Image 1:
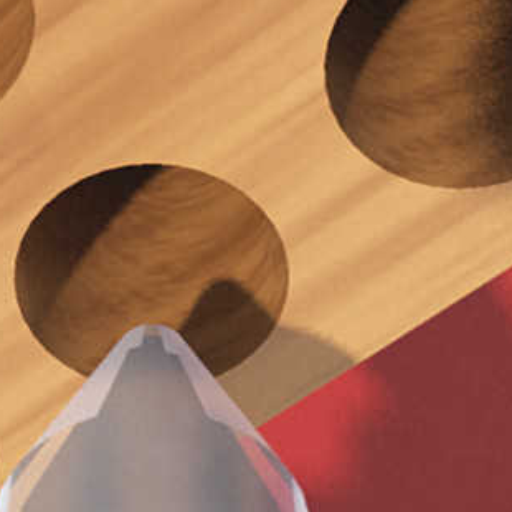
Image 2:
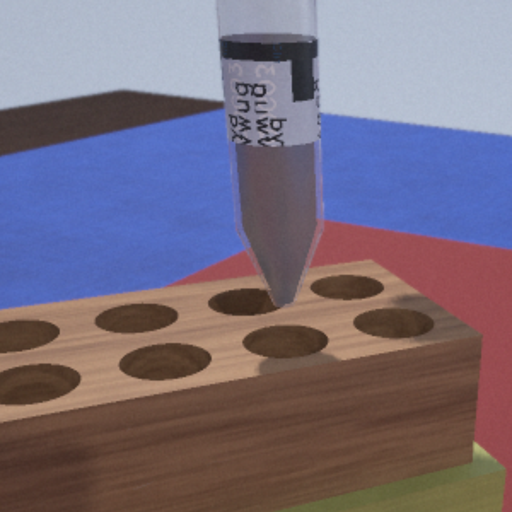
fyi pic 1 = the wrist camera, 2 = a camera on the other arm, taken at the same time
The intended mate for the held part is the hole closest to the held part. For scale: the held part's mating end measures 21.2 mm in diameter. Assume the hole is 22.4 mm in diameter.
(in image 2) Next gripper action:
It's lined up and straight, so slide it straight in.
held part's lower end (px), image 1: [151, 352]
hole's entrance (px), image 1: [151, 280]
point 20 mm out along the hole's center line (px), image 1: [151, 448]
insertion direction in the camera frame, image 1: [0.00, -0.43, 0.90]
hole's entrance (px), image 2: [285, 340]
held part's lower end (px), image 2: [284, 304]
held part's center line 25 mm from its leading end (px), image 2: [278, 202]
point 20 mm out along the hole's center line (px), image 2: [281, 264]
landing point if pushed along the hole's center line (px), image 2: [286, 340]
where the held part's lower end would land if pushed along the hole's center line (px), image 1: [151, 276]
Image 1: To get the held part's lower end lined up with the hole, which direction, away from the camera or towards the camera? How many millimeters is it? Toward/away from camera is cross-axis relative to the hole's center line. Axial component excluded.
0 mm
